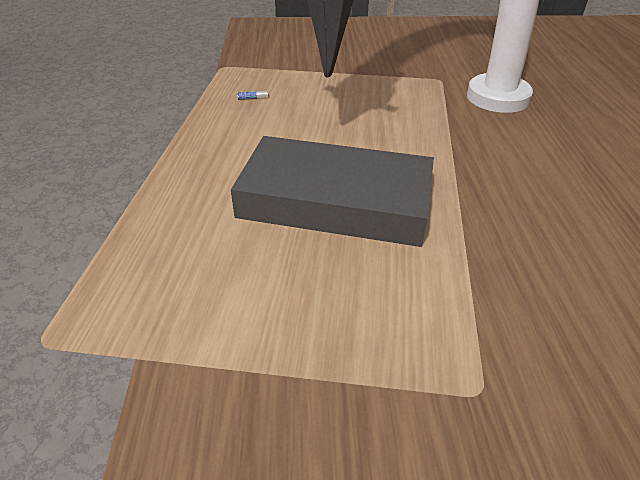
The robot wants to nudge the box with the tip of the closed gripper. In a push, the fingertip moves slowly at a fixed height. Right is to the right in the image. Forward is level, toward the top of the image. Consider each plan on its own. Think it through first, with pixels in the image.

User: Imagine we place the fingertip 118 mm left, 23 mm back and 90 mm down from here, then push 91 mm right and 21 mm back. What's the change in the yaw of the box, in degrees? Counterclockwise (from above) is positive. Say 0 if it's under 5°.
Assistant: Center of mass: [336, 187]
Path: [230, 155] to [304, 165]
Looking along the push, its line passes 53 mm left of the center of mass.
Pushing on the left turns it clockwise.
Answer: -15

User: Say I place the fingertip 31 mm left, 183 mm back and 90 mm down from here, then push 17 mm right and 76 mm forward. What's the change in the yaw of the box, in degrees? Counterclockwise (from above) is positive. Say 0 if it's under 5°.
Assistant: Center of mass: [336, 187]
Path: [296, 244] to [315, 197]
Looking along the push, its line passes 22 mm left of the center of mass.
Pushing on the left turns it clockwise.
Answer: -22

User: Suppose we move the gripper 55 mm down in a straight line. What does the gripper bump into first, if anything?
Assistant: Path of the gripper's tip: [328, 76] to [327, 120]
Height above the table: 95 mm to 40 mm
Nothing is in the way.
Answer: Nothing

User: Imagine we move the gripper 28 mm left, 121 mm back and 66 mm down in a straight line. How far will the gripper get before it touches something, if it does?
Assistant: Path of the gripper's tip: [328, 76] to [301, 187]
Height above the table: 95 mm to 29 mm
After 126 mm, a finger hits the box at [303, 175].
Answer: About 126 mm

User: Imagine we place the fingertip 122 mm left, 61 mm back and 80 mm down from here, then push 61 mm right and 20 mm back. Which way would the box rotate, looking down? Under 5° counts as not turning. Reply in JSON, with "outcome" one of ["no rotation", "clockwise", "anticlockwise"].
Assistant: Center of mass: [336, 187]
Path: [221, 165] to [273, 175]
Looking along the push, its line passes 1 mm left of the center of mass.
That leaves almost no lever to turn it.
Answer: {"outcome": "no rotation"}

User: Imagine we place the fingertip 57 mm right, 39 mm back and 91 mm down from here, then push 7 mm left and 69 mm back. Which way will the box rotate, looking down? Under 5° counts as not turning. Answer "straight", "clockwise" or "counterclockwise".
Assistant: Center of mass: [336, 187]
Path: [374, 163] to [373, 199]
Looking along the push, its line passes 41 mm left of the center of mass.
Pushing on the left turns it clockwise.
Answer: clockwise

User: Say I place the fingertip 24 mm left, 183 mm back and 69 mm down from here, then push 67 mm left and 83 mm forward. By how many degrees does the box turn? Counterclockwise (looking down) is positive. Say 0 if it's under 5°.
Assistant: Center of mass: [336, 187]
Path: [303, 228] to [243, 176]
Looking along the push, its line passes 74 mm left of the center of mass.
Pushing on the left turns it clockwise.
Answer: -18

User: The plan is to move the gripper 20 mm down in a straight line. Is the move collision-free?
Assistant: Path of the gripper's tip: [328, 76] to [327, 93]
Height above the table: 95 mm to 75 mm
Nothing is in the way.
Answer: Yes.
